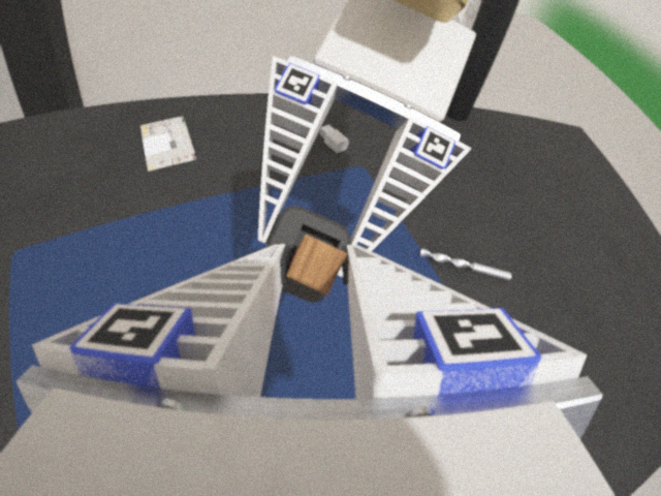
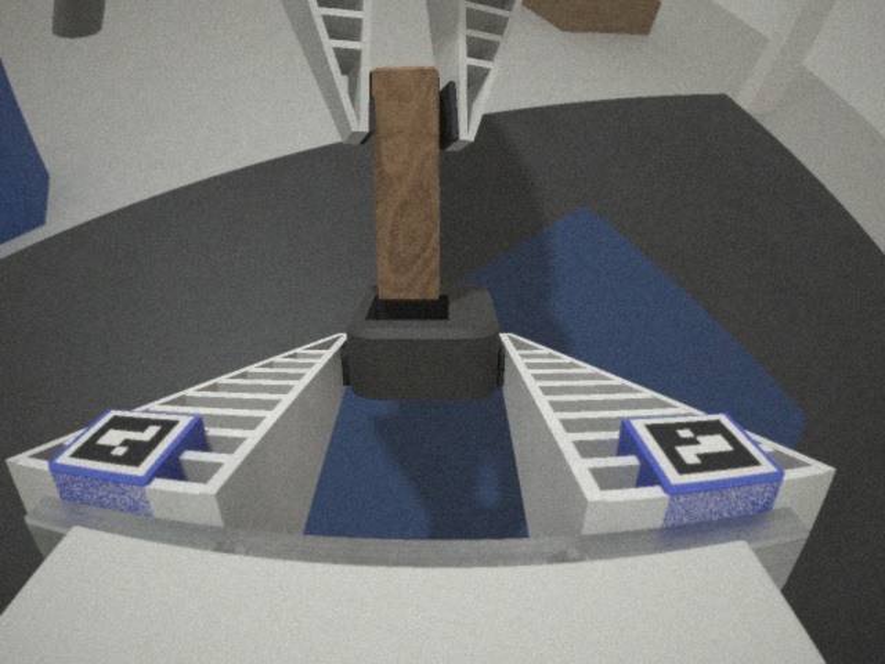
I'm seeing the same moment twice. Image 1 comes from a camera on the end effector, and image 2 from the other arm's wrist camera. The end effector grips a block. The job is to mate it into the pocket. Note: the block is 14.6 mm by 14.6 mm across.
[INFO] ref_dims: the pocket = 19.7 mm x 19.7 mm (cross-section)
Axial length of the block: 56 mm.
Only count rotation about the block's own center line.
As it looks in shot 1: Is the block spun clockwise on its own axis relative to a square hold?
Yes

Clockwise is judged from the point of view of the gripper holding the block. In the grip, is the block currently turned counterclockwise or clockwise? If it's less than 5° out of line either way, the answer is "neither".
Clockwise

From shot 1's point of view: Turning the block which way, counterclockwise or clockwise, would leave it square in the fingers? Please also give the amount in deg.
Counterclockwise, 24.6°

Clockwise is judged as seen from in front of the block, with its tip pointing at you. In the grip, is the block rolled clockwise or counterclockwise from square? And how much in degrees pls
Counterclockwise, 24.6°
